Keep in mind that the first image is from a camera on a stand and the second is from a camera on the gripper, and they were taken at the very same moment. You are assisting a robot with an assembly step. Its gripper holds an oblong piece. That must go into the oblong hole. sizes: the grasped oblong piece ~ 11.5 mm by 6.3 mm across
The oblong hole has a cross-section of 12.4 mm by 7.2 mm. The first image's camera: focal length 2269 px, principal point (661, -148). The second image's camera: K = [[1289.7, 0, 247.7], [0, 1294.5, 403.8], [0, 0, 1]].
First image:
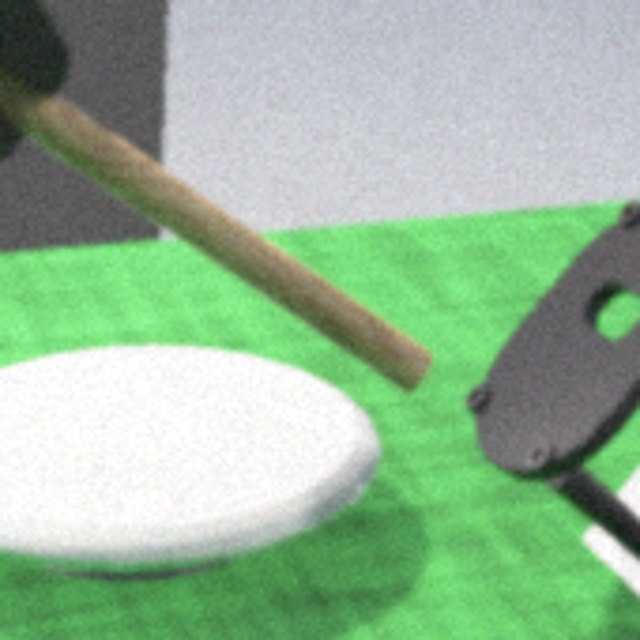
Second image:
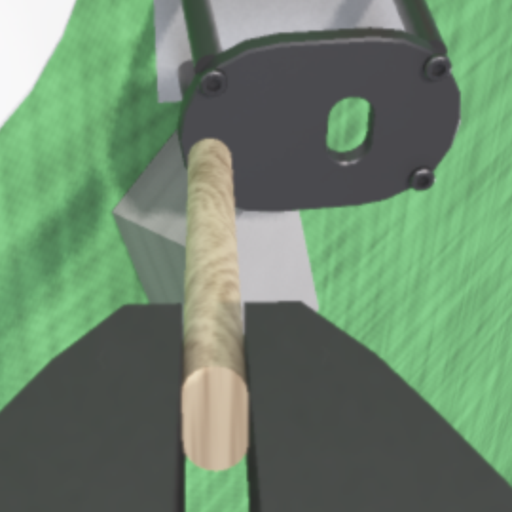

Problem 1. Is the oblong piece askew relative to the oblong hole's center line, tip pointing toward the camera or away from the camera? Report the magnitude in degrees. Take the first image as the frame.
Toward, 19°
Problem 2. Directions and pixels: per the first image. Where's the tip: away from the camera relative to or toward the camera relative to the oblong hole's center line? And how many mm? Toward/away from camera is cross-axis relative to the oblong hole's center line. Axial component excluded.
Away, 4.8 mm
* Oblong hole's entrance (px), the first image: (612, 309)
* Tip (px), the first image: (417, 371)
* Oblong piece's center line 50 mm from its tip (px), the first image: (125, 172)
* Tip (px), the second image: (210, 176)
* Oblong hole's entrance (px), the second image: (349, 131)
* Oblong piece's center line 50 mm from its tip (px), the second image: (212, 314)
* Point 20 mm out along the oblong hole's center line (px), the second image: (375, 209)
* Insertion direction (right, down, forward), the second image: [-0.14, -0.73, 0.67]
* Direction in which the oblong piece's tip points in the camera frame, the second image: [-0.03, -0.47, 0.88]
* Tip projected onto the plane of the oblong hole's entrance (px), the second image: (198, 115)
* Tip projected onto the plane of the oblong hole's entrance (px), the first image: (487, 429)
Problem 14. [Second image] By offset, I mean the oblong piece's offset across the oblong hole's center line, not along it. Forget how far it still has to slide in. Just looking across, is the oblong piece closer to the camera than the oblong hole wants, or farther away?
closer
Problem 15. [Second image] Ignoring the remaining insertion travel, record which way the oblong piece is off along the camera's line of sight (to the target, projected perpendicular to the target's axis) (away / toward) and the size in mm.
Toward, 10.8 mm
